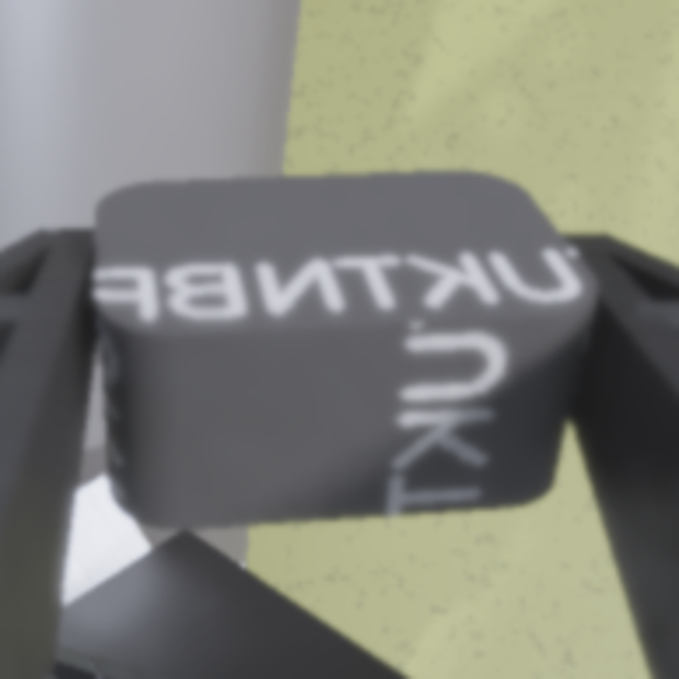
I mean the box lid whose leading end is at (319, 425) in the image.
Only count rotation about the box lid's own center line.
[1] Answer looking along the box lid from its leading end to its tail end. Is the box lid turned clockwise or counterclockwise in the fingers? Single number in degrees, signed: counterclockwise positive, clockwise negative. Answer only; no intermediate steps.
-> -7

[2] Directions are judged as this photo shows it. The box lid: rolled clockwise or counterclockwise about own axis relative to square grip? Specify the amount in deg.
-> counterclockwise, 7 degrees

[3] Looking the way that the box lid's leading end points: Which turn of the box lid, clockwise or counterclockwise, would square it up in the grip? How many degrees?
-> clockwise, 7 degrees

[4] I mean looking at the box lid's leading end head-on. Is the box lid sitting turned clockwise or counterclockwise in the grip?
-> clockwise
